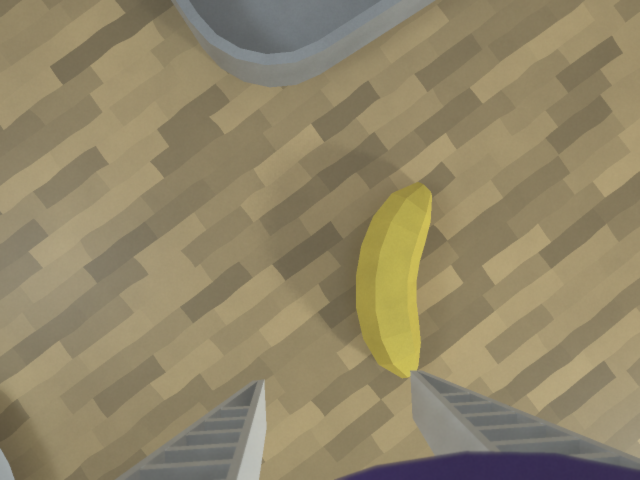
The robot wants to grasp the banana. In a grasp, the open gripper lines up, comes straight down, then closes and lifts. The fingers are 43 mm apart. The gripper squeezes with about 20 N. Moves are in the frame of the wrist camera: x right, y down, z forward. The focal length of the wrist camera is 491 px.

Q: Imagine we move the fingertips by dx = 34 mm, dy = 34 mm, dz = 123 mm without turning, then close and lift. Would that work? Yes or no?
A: No

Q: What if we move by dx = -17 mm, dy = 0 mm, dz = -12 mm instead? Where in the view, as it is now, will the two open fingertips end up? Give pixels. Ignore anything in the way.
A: (197, 419) and (357, 408)
